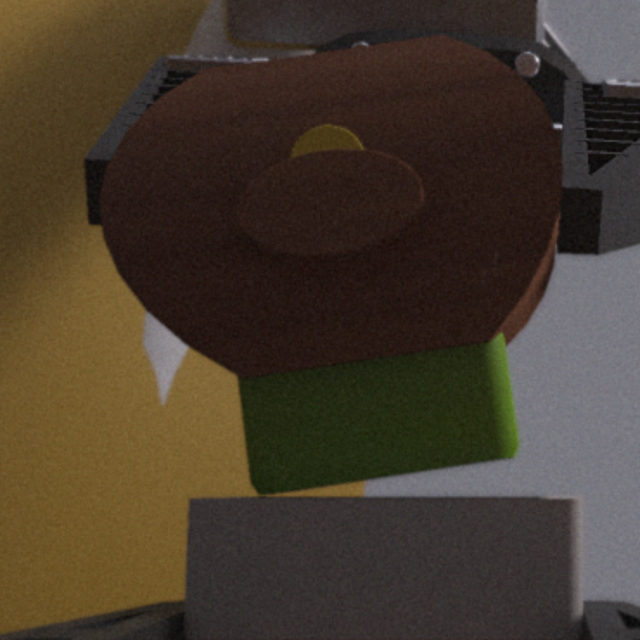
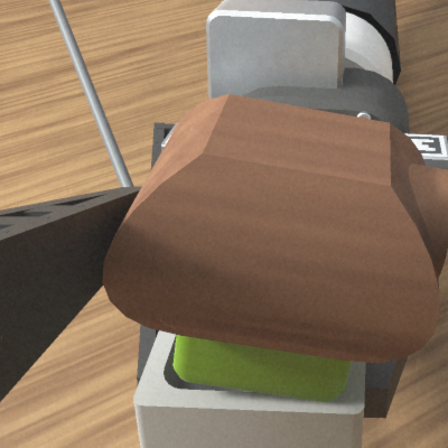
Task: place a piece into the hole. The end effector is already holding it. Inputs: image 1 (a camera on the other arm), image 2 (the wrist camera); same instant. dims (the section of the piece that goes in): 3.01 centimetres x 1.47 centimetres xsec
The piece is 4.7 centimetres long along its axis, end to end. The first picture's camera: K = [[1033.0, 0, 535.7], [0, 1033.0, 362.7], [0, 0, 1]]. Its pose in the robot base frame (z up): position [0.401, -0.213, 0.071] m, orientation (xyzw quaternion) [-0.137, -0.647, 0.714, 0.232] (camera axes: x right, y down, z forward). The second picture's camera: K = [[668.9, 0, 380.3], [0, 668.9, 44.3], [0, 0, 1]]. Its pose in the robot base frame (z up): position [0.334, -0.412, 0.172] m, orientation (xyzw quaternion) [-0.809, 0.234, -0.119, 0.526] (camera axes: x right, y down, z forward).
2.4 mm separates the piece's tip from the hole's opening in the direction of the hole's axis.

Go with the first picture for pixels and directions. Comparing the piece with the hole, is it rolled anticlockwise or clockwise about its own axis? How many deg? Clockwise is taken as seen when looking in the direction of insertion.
0°

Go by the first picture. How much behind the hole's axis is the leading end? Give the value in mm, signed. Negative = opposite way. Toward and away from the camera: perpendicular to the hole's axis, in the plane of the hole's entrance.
4

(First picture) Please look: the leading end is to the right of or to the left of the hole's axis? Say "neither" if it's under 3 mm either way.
neither

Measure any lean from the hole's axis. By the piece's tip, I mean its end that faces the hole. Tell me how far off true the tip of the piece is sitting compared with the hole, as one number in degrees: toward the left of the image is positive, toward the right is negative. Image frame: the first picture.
-9°

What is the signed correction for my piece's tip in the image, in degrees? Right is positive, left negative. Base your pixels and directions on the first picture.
-9°

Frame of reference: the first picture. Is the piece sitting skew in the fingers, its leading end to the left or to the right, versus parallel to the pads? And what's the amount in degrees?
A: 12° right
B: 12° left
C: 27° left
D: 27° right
A

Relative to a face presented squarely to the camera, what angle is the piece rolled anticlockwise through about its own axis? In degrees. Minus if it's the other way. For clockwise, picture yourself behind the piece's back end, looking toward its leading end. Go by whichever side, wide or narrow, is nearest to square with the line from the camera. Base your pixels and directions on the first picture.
-8
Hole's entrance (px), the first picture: (399, 497)
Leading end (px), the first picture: (392, 476)
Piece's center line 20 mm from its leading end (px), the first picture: (369, 306)
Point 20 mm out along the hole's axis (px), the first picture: (402, 319)
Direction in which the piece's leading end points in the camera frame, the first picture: [0.15, 0.98, -0.10]
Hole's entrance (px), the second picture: (259, 350)
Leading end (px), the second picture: (263, 358)
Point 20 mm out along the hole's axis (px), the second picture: (257, 268)
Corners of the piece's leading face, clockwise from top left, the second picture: (194, 316), (343, 339), (338, 404), (173, 380)
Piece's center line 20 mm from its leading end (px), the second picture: (279, 274)
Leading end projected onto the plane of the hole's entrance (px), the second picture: (263, 368)
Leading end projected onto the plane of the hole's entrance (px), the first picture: (392, 496)
